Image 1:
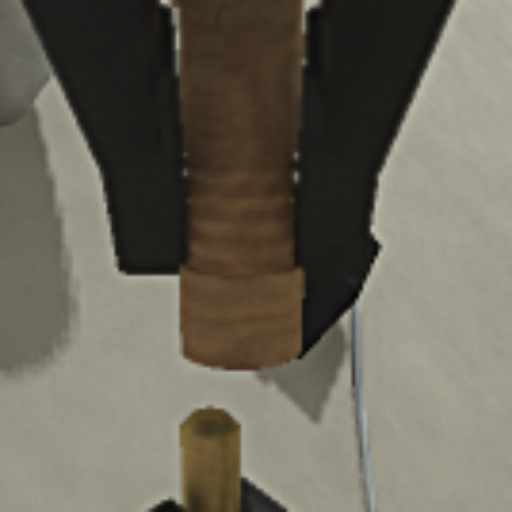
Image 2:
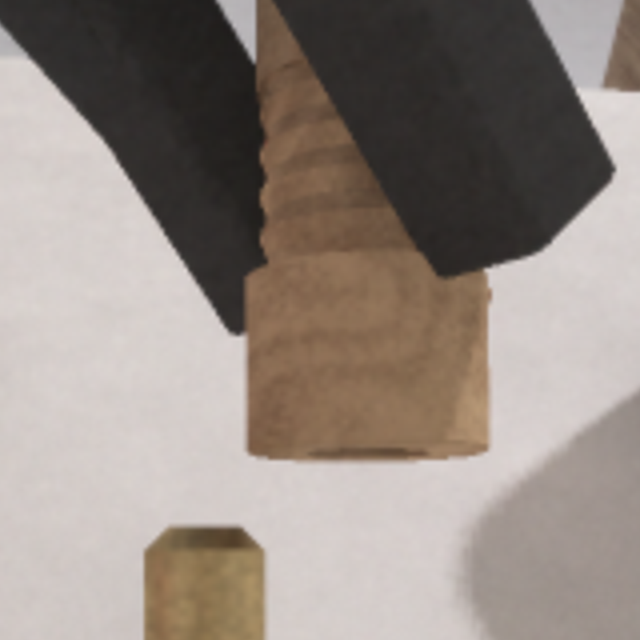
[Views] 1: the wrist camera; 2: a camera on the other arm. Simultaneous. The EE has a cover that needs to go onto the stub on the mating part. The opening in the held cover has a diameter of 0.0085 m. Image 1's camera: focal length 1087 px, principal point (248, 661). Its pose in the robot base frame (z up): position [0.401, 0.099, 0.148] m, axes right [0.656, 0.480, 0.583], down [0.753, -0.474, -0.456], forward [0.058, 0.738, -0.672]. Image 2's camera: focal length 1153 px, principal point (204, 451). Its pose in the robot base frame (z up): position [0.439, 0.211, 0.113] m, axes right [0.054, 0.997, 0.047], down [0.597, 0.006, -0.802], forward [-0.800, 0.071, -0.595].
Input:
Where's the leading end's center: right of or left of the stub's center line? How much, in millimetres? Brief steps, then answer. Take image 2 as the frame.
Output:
Leading end at (366, 453), stub at (204, 526)
Gap along the axis ≈ 4.9 mm
Pushed straight on, it lands at (367, 526)
Its miss has a component of 162.8 px right
Scale that way ≈ 15.18 px/mm
Offset = 162.8 / 15.18 = 10.7 mm
Final answer: Right, 10.7 mm
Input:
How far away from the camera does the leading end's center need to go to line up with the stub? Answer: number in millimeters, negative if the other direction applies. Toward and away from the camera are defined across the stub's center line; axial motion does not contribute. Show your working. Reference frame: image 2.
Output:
Image 2: leading end at (366, 453), stub at (204, 526)
Image 1: leading end at (241, 352), stub at (209, 414)
Let g be the gap along the axis, d the offset away from image 2's camera, and s the offset to the right in image 2
s ≈ 10.7 mm
In image 2 it looks 4.9 mm out along the axis: 1.0 g - 0.02 d = 4.9
In image 1 it looks 4.3 mm across the axis (right is positive): -0.78 d + 0.63 s = 4.3
Solving: g = 5.0 mm, d = 3.1 mm
Final answer: -3.1
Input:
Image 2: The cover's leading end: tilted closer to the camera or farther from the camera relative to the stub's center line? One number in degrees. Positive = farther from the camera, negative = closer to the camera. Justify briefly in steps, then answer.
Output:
Leading end at (366, 453)
10 mm back along its center line: (364, 307)
If it were straight, that would be at (364, 307)
The difference has a component of 0.2 px farther from the camera
At about 3.15 px/mm, that's 0.2 / 3.15 = 0.1 mm
Its back end leans asin(0.1 / 10) = 1° that way, so its leading end points closer to the camera
Final answer: -1
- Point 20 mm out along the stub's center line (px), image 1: (207, 253)
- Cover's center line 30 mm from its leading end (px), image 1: (241, 105)
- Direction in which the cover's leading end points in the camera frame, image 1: [0.00, 0.84, 0.54]
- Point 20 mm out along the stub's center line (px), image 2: (204, 224)
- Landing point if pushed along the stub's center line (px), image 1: (240, 387)
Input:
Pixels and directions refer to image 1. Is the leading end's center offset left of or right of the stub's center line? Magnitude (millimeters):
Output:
Right, 4.2 mm
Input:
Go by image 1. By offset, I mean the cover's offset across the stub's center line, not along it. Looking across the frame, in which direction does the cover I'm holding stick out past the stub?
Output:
To the right.
